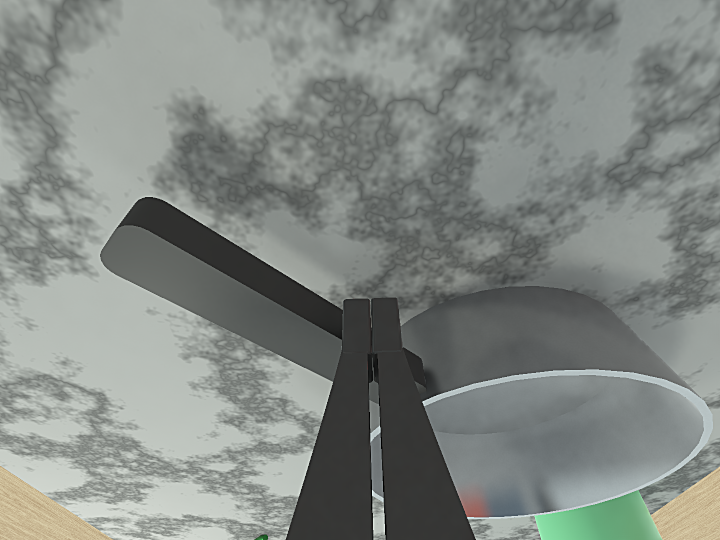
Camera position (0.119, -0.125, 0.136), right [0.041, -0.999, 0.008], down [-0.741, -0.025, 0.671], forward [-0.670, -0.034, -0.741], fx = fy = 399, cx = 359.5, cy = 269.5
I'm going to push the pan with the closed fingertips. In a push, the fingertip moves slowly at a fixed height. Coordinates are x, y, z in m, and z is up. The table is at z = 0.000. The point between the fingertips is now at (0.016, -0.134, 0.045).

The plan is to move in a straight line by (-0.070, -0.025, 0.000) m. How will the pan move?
It slides, and turns counterclockwise by about 20° (seen from above).
